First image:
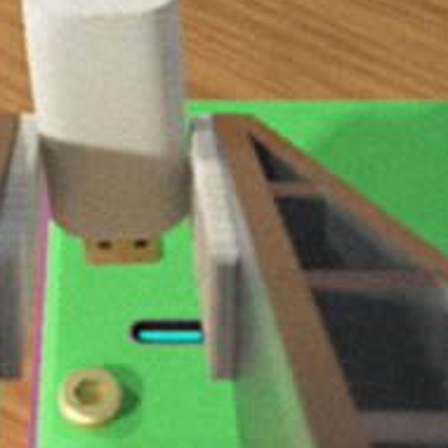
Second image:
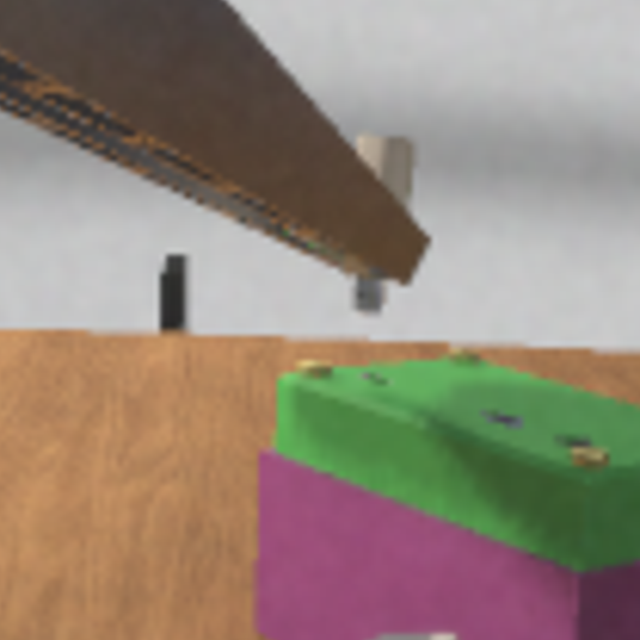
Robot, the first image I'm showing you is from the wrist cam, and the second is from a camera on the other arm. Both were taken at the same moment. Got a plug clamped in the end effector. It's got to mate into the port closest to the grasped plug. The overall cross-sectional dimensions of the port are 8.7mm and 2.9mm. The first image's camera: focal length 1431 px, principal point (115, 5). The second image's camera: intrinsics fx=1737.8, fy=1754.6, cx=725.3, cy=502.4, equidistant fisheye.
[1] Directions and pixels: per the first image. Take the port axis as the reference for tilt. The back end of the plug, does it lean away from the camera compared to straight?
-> Yes
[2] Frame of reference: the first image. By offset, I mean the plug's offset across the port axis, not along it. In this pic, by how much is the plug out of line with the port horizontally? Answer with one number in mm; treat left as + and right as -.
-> +4.9 mm
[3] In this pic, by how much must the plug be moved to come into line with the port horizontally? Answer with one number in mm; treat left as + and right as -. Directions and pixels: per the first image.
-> -4.9 mm
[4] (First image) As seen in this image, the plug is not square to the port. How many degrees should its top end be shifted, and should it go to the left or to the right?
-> 3 degrees, to the right
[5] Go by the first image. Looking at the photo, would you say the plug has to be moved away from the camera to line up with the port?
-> No
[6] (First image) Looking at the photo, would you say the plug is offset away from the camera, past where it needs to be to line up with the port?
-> Yes
